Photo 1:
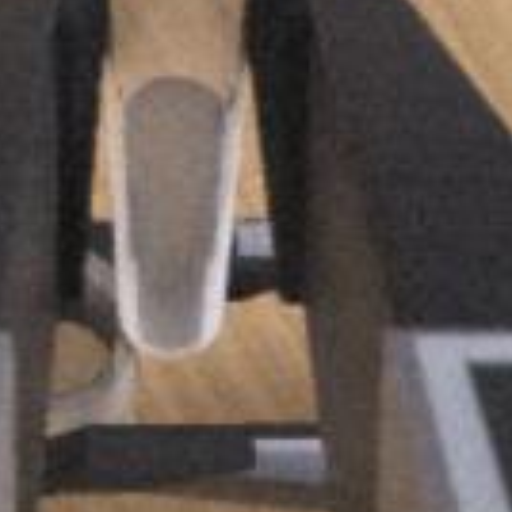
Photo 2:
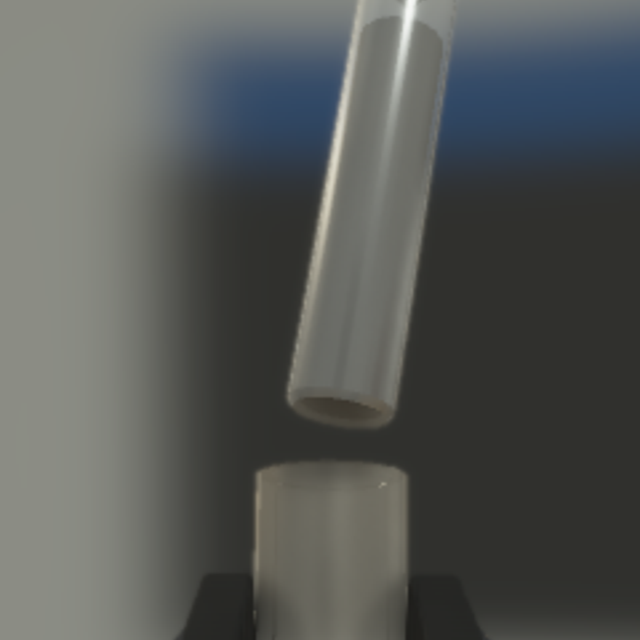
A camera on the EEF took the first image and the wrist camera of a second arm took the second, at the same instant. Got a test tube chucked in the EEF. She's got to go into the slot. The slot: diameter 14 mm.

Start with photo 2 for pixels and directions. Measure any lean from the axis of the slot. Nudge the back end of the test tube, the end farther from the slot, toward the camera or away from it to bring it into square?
Toward the camera

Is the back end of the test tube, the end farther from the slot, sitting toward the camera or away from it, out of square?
Away from it

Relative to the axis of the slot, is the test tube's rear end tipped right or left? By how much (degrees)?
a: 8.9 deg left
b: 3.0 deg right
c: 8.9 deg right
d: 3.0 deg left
c

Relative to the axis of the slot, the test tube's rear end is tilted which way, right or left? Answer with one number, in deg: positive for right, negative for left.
+8.9

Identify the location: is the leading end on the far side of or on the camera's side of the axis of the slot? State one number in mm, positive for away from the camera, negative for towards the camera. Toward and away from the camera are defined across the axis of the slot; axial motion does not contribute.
-13.2
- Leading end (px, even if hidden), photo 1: (170, 307)
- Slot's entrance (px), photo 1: (58, 327)
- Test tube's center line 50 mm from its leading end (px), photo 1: (174, 121)
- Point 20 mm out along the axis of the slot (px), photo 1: (55, 295)
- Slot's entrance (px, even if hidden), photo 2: (331, 476)
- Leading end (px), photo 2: (339, 413)
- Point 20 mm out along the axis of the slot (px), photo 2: (332, 323)
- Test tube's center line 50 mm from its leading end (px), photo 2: (402, 34)
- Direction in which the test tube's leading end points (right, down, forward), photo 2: [-0.16, 0.95, -0.25]
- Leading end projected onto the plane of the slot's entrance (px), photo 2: (339, 453)
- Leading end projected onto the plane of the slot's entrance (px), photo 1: (169, 314)
